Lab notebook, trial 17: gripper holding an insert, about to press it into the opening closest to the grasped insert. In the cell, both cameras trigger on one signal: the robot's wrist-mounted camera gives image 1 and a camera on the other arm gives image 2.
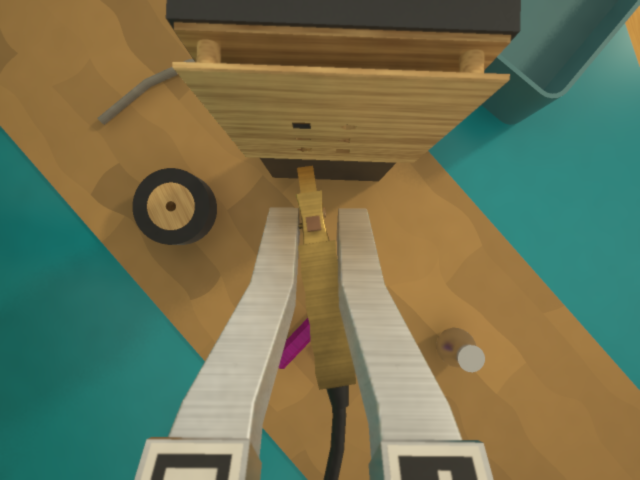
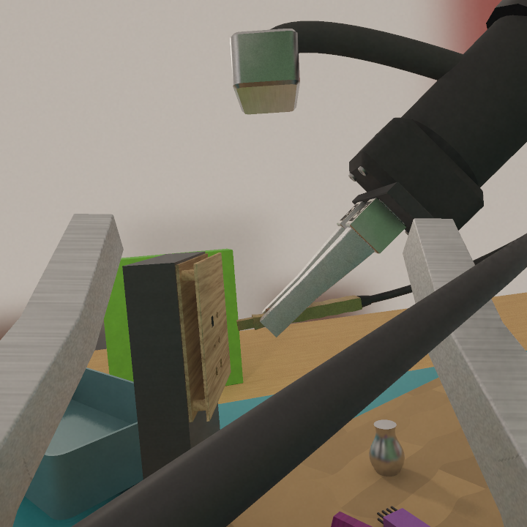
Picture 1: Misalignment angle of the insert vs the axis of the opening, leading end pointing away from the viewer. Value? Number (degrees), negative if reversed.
6
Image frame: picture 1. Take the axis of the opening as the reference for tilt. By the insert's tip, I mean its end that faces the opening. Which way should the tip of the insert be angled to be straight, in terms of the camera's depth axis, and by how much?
Toward the camera, 6°
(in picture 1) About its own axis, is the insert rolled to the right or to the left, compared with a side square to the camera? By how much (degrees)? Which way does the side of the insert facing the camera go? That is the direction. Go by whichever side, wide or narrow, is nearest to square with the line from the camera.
Can't tell exactly from this view: somewhere between 25° left and 5° right. I'd look again from closer, or from another side.
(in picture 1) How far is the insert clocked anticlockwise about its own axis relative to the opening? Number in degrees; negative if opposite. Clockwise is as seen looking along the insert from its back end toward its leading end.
0
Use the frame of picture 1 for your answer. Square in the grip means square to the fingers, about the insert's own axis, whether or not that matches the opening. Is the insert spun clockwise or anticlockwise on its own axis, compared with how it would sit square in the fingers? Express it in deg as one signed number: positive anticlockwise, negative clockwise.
0
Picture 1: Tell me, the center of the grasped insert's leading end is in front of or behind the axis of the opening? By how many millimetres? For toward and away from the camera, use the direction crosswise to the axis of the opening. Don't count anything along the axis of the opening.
2.9 mm behind
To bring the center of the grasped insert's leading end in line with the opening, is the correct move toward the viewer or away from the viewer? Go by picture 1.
Toward
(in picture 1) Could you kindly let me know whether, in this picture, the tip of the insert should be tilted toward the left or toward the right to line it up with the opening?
The tip should be tilted toward the right.
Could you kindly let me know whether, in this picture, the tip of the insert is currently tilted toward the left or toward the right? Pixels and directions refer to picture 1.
The tip is tilted toward the left.
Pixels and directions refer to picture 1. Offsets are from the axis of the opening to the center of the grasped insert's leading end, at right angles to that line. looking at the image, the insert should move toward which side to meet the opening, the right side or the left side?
the left side
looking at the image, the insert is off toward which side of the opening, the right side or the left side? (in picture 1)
the right side
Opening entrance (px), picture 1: x=301, y=125
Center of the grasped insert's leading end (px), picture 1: x=305, y=169
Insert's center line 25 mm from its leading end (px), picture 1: x=317, y=251
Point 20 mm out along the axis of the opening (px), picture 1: x=299, y=194
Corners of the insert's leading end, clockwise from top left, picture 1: x=297, y=167, x=312, y=165, x=313, y=170, x=297, y=172
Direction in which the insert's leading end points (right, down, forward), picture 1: [-0.15, -0.98, 0.11]
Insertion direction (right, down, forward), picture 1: [0.03, -1.00, 0.02]
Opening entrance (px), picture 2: x=212, y=321
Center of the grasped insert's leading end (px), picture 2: x=237, y=325
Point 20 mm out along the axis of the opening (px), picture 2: x=252, y=319
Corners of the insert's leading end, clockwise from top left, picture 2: x=236, y=319, x=236, y=321, x=238, y=330, x=237, y=329
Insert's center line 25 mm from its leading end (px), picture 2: x=286, y=315
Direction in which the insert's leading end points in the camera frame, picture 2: [-0.98, 0.18, -0.10]
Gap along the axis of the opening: 12.0 mm
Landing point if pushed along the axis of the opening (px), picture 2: x=213, y=326
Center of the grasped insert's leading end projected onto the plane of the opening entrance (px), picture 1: x=306, y=129
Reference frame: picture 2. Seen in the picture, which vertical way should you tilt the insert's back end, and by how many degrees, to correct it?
Down, 8°
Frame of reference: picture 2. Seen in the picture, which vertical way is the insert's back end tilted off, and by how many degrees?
Up, 8°
